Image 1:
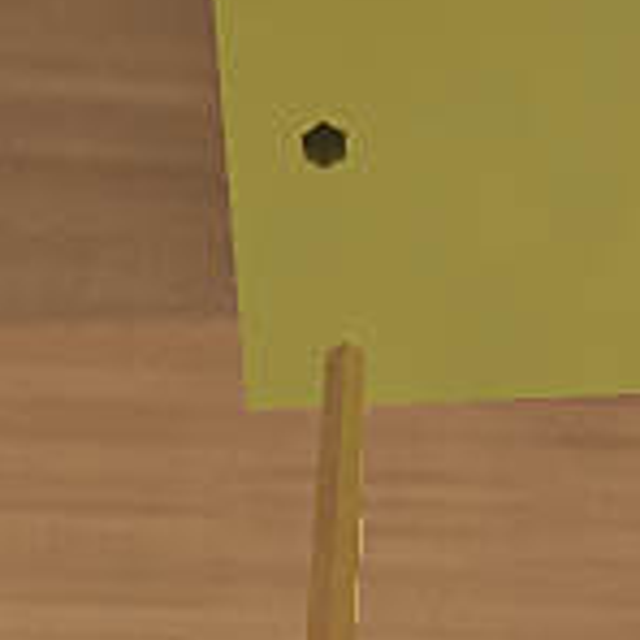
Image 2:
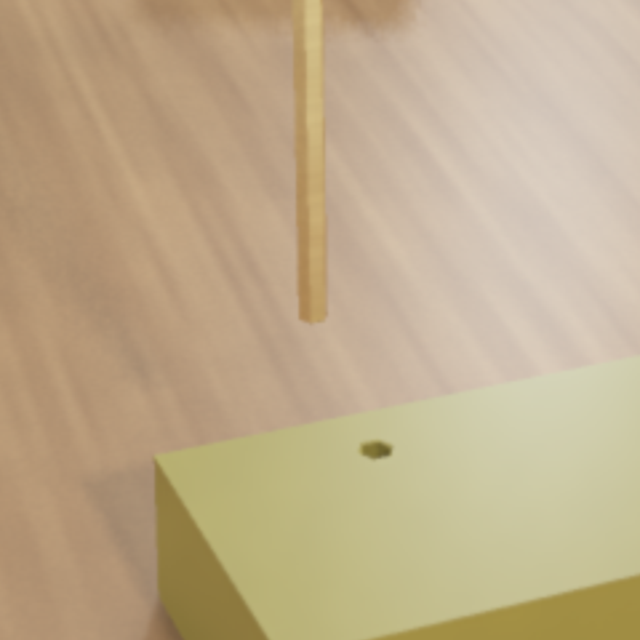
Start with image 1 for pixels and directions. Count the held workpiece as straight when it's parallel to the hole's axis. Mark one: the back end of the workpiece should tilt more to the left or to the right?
right

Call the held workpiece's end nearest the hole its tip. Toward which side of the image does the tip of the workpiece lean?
Right

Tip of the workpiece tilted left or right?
Right

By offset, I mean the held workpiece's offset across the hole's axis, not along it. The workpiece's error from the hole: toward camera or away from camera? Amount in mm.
Away from camera, 7.1 mm.

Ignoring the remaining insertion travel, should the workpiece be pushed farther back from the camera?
No.
